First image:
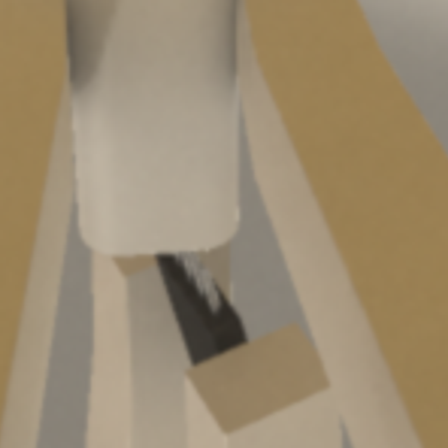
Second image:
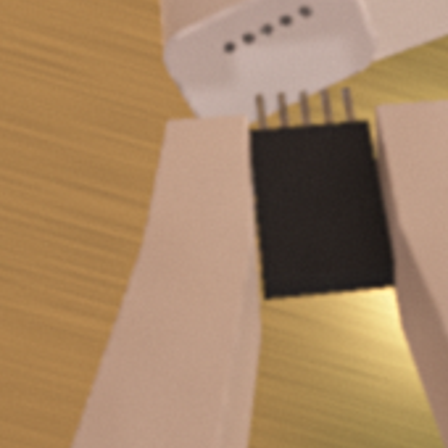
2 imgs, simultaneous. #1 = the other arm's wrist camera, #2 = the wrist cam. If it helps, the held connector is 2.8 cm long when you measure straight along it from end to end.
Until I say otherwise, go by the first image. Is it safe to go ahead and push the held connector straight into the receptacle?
No. Swing the held connector's tail end 11 degrees to the left and 7 degrees toward the viewer, pivoting on its leading end. Turn it 23 degrees anticlockwise, as seen from its tail end. Move the held connector 5.8 mm to the left and 0.9 mm away from the viewer. Then push it straight in.
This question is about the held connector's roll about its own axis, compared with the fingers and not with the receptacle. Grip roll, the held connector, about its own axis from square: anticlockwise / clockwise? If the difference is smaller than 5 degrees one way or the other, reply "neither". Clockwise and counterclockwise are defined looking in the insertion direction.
neither
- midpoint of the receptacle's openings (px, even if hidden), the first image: [123, 181]
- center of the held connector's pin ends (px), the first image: [181, 240]
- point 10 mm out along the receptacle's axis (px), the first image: [127, 256]
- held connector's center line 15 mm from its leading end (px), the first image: [211, 331]
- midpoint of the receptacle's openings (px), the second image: [267, 30]
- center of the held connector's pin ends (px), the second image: [302, 93]
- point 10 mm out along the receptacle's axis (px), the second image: [275, 71]
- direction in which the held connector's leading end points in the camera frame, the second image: [-0.10, -0.62, 0.78]
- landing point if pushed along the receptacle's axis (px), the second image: [295, 62]
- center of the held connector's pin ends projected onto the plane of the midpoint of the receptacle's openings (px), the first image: [179, 184]
